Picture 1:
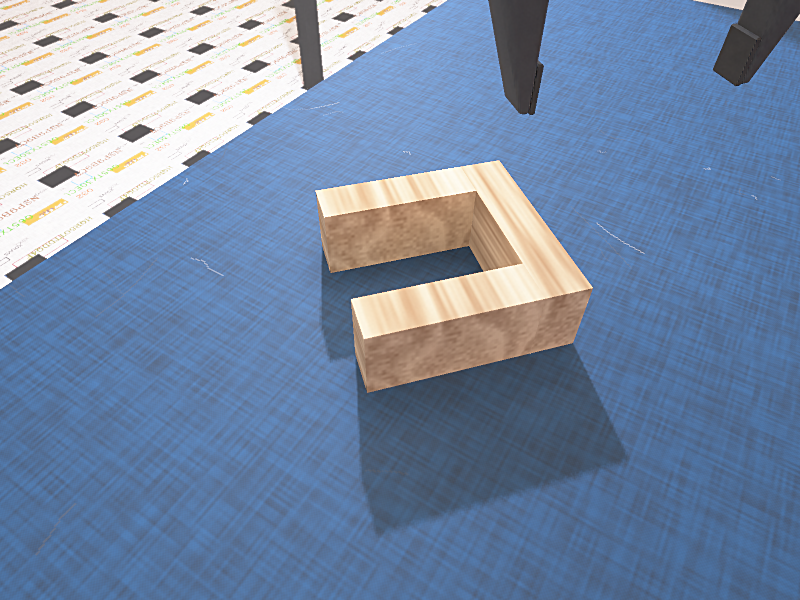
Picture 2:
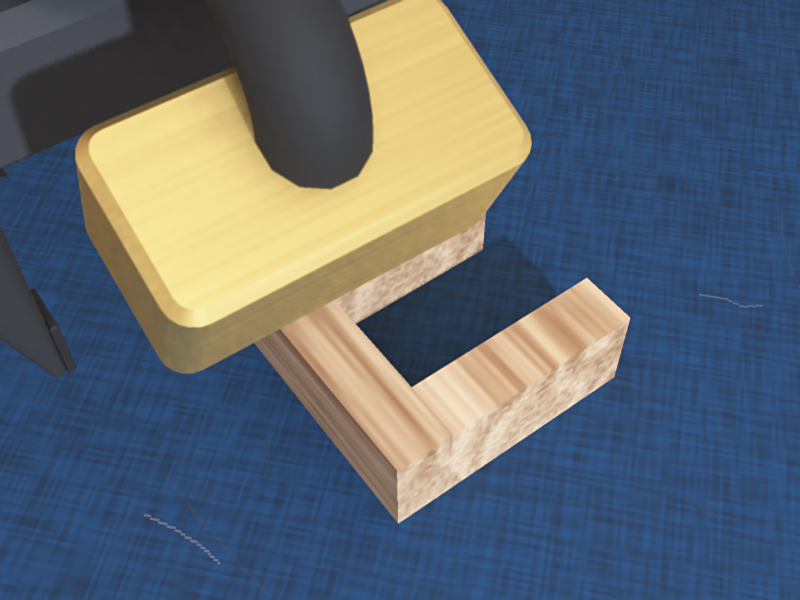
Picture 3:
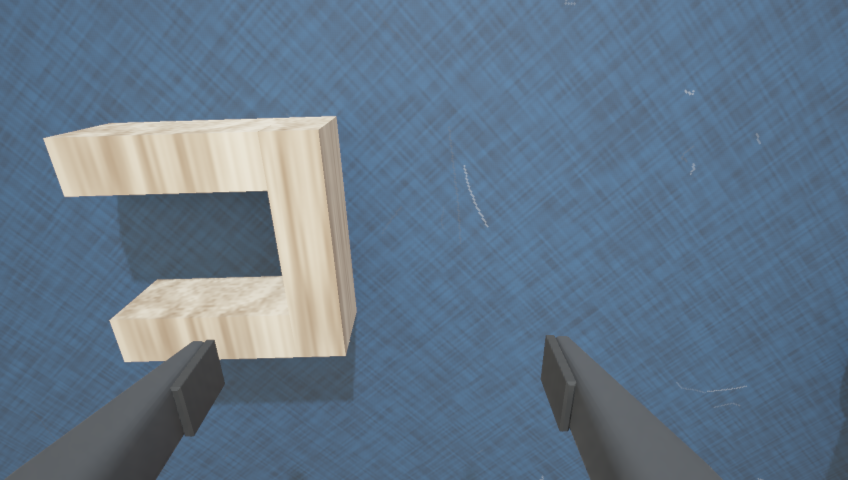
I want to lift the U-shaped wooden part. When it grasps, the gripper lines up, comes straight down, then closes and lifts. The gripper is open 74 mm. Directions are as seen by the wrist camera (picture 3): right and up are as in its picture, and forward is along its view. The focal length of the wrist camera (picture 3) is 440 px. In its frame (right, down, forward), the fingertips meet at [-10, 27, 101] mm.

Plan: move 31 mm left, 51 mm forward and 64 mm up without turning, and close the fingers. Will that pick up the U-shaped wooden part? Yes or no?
No
